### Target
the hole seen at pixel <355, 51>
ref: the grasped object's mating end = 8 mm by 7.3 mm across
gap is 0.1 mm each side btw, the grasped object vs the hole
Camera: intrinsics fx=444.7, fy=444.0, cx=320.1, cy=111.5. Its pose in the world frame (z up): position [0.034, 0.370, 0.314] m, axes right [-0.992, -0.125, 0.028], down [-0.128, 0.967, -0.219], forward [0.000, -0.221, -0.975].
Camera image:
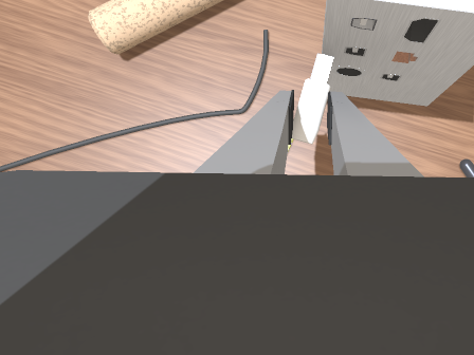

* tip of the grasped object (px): (325, 56)
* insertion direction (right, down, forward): [0.13, -0.97, 0.22]
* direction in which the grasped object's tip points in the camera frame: [0.27, -0.96, 0.12]
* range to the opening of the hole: 18.9 cm
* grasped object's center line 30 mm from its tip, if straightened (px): (316, 124)
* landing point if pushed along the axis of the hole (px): (326, 53)

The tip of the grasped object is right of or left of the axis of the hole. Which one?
left

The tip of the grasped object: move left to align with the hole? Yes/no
no

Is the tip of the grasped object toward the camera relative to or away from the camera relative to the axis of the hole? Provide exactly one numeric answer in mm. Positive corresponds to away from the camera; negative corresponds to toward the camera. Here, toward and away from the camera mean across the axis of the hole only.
+6.1

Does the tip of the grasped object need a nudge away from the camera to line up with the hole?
no

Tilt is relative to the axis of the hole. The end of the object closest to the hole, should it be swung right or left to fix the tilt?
It should be swung left.

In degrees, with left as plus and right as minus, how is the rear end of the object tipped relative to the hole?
+8°

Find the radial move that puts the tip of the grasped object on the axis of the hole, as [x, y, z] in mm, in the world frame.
[-12.0, 0.0, 6.4]

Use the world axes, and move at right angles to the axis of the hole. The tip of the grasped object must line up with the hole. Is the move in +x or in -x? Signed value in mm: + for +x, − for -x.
-12.0

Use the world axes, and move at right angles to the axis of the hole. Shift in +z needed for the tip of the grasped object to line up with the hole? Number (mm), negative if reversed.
+6.4

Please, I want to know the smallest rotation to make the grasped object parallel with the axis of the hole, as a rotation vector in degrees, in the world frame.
[6, 0, 8]

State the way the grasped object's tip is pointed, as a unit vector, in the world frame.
[-0.14, -0.98, 0.10]

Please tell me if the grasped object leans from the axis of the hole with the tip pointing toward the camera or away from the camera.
toward

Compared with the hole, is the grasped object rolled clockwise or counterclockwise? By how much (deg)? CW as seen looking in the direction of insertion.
0°
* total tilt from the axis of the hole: 10°
